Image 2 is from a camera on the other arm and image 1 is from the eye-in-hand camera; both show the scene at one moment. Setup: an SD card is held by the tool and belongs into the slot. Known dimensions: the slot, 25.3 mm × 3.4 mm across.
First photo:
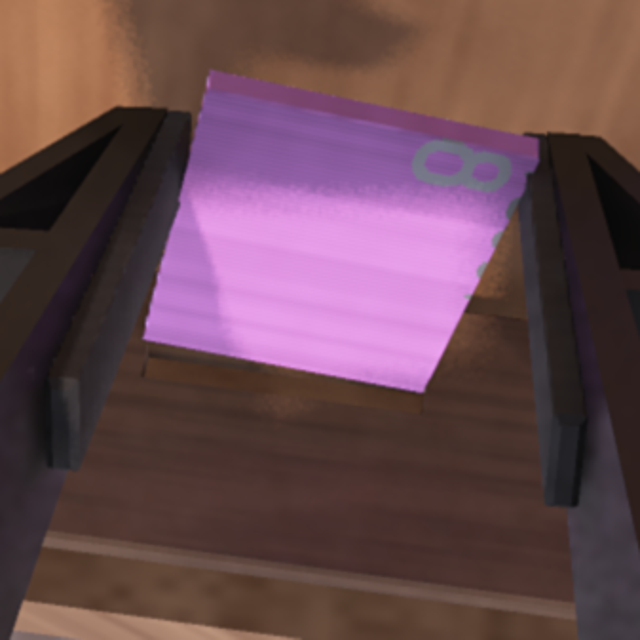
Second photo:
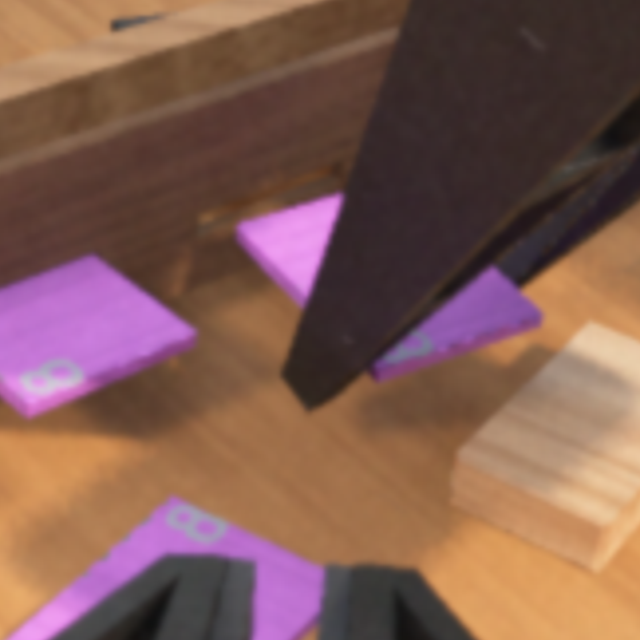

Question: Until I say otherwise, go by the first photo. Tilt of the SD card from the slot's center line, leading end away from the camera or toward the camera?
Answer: toward

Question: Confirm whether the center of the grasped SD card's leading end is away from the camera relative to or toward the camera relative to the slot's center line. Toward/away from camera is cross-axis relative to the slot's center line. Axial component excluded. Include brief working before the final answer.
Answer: The first photo: leading end at (285, 356), slot at (283, 378)
The second photo: leading end at (316, 207), slot at (273, 197)
Let g be the gap along the axis, d the offset away from the first photo's camera, and s the offset to the right in the first photo
s ≈ 0.0 mm
In the first photo it looks 1.8 mm out along the axis: 0.51 g + 0.86 d = 1.8
In the second photo it looks 5.4 mm out along the axis: 0.79 g + 0.44 d - 0.44 s = 5.4
Solving: g = 8.5 mm, d = -2.9 mm
Answer: toward

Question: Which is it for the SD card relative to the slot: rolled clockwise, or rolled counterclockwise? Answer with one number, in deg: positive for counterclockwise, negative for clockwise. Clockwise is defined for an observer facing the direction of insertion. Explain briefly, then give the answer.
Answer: Across its leading end, its midline runs from (145, 329) to (422, 382)
Matched to the slot, that would run from (146, 325) to (421, 387)
So it's rolled about 2° counterclockwise
Answer: 2

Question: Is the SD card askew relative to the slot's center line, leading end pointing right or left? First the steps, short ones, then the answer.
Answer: Leading end at (285, 356)
30 mm back along its center line: (369, 131)
If it were straight, that would be at (297, 133)
The difference has a component of 72.0 px right
At about 14.09 px/mm, that's 72.0 / 14.09 = 5.1 mm
Its rear end leans asin(5.1 / 30) = 10° that way, so its leading end points left
Answer: left
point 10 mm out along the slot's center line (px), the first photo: (286, 317)
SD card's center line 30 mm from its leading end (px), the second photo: (452, 339)
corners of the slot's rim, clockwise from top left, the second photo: (199, 214), (344, 159), (342, 181), (197, 237)
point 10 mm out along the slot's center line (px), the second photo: (324, 231)
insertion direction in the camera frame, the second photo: [-0.66, -0.52, 0.55]
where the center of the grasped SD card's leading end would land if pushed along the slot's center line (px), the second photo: (273, 179)
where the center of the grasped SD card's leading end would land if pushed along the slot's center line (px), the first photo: (282, 406)

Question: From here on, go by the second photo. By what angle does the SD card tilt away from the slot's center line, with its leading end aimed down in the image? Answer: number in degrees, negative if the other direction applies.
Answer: -8
